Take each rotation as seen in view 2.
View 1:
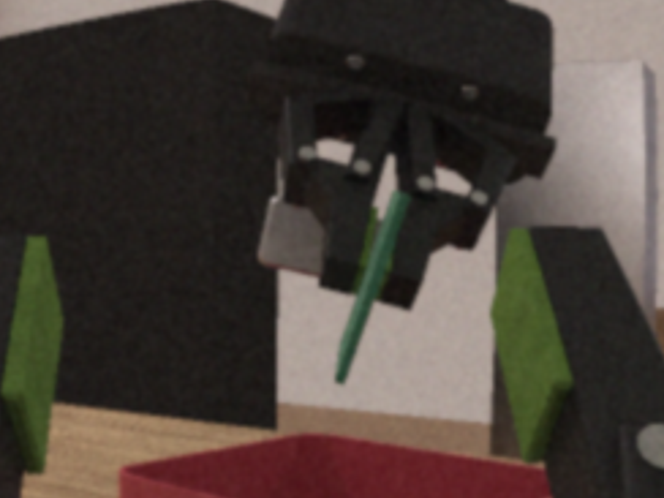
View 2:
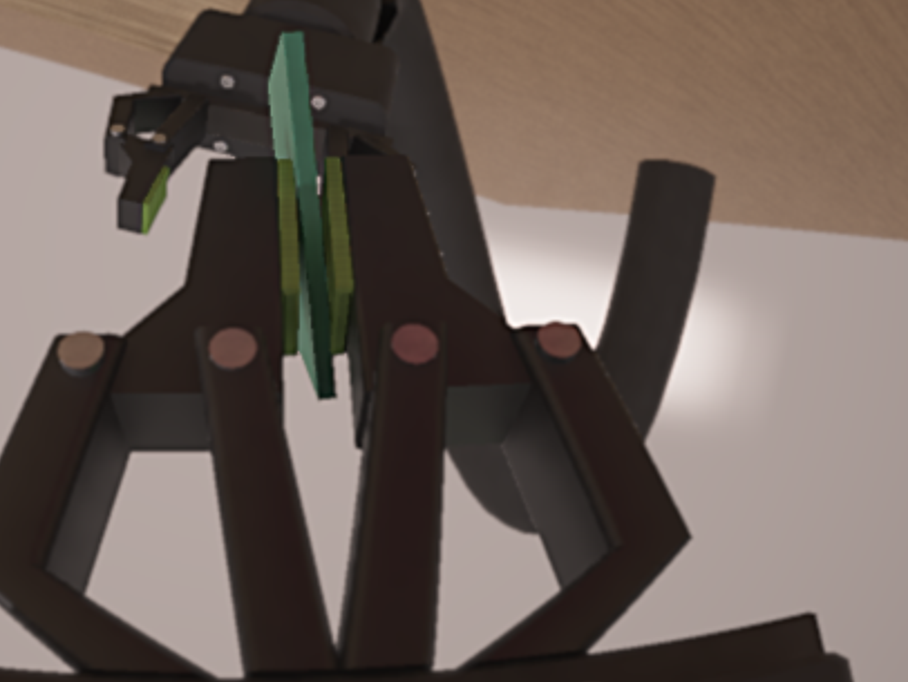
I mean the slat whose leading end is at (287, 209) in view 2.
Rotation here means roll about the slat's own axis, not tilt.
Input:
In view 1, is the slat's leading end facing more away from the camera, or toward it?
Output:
Toward

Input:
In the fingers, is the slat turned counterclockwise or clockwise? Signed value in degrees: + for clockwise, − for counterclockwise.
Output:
-5

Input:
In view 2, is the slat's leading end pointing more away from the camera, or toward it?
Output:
Away
